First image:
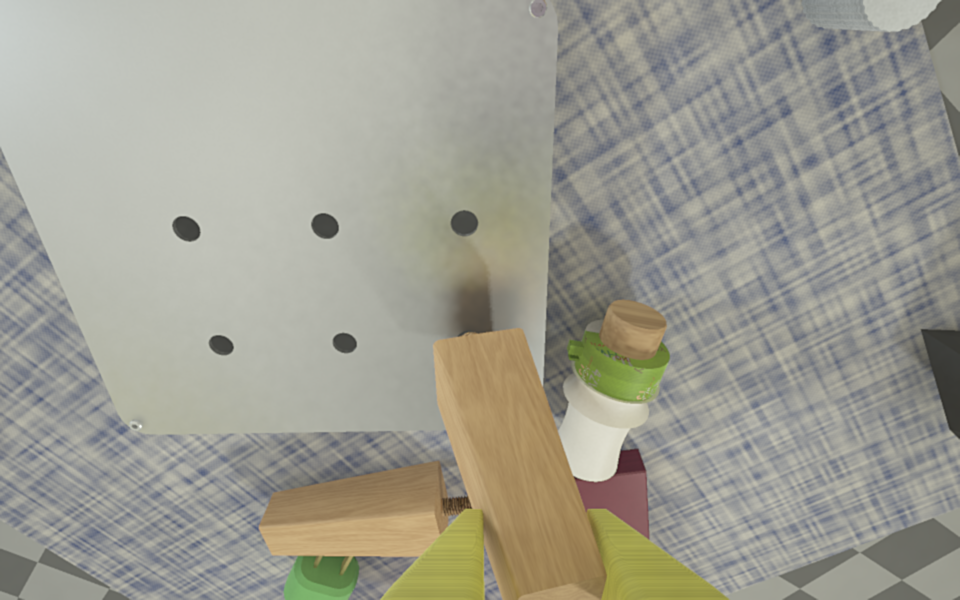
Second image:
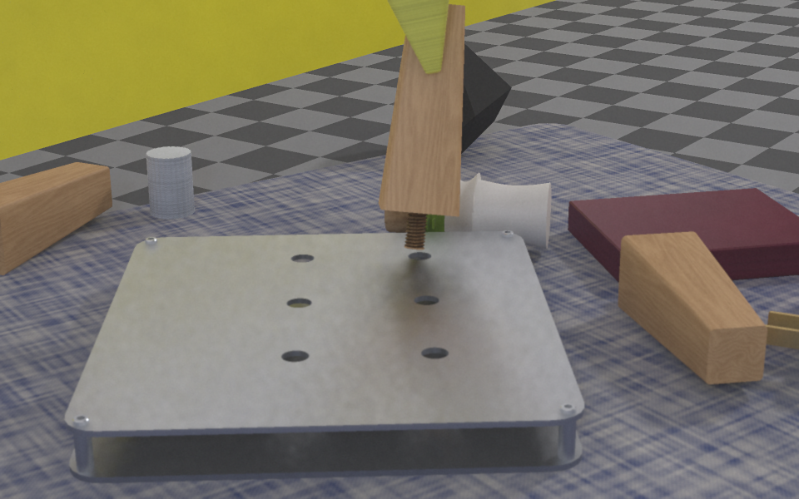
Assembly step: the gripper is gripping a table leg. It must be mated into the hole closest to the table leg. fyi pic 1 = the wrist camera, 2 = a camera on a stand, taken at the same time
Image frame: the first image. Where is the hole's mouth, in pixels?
(468, 341)
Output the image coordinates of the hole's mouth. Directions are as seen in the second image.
(419, 256)
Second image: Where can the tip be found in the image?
(414, 248)
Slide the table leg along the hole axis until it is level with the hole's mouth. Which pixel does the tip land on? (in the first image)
(470, 336)
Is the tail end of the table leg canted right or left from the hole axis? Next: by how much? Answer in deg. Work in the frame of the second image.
5.5° right
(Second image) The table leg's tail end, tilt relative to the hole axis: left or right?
right
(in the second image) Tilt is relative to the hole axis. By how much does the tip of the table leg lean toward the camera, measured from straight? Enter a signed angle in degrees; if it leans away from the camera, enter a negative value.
13.2°
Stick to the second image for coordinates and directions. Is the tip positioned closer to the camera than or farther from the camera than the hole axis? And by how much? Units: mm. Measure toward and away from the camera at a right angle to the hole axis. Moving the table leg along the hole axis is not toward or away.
0 mm
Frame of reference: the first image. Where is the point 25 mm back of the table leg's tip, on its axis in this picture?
(487, 391)
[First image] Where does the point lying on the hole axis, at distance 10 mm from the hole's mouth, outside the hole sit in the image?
(468, 357)
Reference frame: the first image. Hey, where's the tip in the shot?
(470, 340)
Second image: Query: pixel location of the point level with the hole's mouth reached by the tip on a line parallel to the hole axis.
(414, 255)
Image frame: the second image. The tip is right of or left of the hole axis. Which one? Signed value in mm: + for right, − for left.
-2
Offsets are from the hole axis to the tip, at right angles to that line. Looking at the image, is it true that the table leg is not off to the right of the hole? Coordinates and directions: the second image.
Yes
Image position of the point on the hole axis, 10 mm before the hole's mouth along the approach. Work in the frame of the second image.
(419, 230)
